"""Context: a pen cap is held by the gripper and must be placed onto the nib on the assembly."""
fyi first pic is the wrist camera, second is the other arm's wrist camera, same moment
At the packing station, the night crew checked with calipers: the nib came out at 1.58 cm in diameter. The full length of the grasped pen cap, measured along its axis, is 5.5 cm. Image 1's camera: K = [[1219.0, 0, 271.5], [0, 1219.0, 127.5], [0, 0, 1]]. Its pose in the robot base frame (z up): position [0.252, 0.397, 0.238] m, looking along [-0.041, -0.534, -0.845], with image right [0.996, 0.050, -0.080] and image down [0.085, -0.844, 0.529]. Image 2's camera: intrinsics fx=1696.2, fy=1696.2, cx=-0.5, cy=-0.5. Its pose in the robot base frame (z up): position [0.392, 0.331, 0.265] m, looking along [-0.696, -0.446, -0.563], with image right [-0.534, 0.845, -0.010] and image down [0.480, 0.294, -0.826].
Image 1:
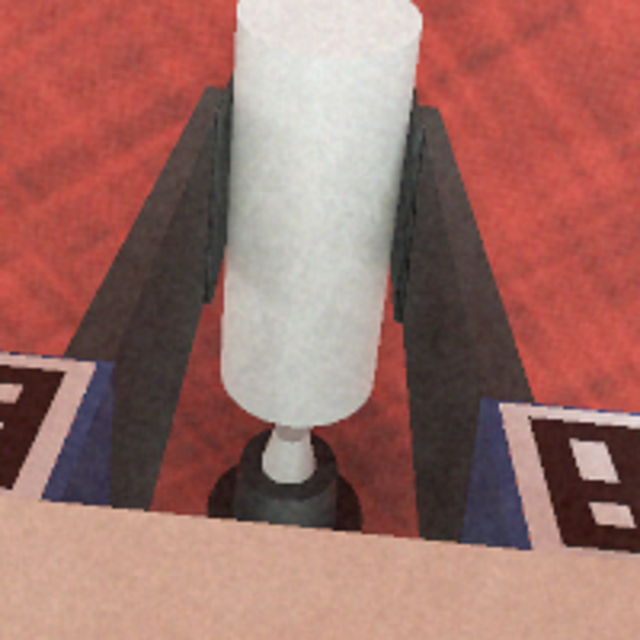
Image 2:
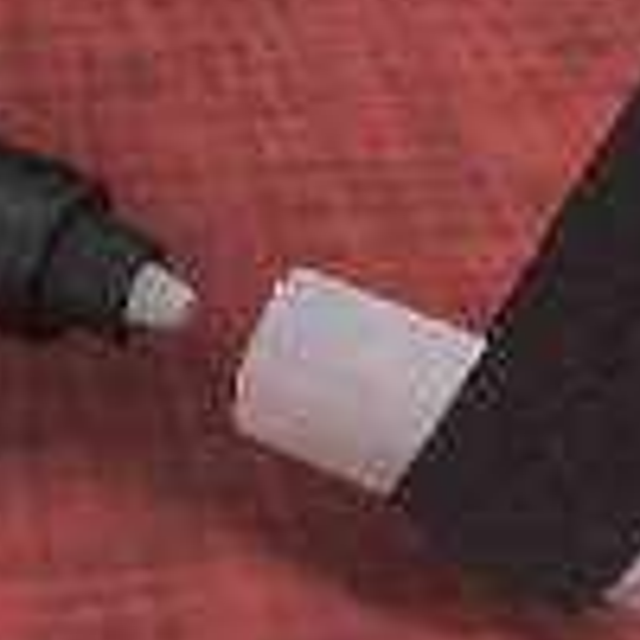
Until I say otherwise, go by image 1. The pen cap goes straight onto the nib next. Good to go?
Yes. It's lined up and straight, so guide it straight on.
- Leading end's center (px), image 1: [297, 371]
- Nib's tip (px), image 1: [291, 430]
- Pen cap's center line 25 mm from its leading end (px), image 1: [310, 226]
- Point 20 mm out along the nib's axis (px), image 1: [300, 323]
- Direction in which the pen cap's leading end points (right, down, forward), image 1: [-0.06, 0.84, 0.53]
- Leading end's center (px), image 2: [271, 347]
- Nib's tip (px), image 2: [188, 312]
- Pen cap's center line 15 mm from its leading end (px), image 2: [387, 397]
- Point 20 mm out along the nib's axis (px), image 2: [338, 375]
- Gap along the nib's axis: 11.4 mm
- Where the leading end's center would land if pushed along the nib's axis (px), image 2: [187, 312]
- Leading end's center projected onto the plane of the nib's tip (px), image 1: [292, 430]
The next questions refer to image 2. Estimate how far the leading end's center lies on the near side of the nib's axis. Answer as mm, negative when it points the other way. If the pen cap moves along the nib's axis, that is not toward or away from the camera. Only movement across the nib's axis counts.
0.1
